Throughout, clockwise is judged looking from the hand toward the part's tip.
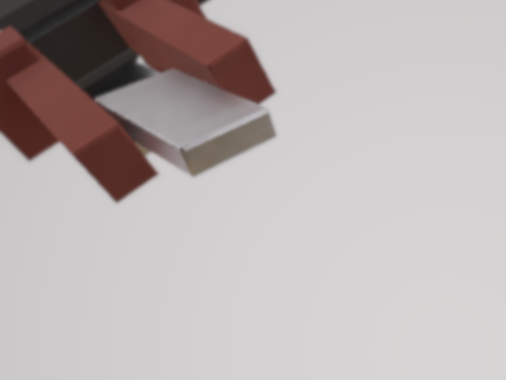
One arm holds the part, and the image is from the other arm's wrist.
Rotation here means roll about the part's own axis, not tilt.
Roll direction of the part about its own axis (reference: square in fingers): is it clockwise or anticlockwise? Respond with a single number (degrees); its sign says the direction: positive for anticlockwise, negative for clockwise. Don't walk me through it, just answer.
12
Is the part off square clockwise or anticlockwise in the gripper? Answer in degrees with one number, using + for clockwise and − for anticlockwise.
-12
